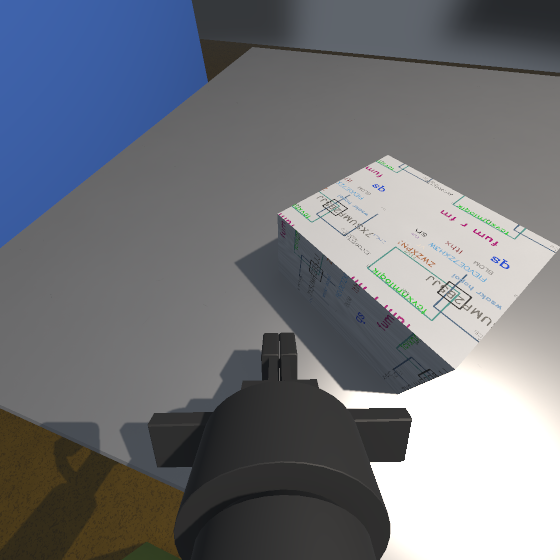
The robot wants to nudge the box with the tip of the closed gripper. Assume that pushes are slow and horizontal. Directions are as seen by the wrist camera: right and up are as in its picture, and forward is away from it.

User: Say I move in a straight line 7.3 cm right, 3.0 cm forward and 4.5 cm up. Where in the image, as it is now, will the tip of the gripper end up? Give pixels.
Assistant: [376, 275]

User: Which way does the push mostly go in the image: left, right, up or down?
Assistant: right

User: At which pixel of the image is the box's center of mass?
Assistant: [392, 261]

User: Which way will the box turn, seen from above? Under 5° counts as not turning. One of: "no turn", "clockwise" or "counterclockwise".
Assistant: no turn

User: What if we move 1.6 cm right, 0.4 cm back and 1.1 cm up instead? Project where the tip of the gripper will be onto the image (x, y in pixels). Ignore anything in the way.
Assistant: [304, 330]

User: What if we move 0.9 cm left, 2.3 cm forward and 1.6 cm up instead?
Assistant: [267, 314]
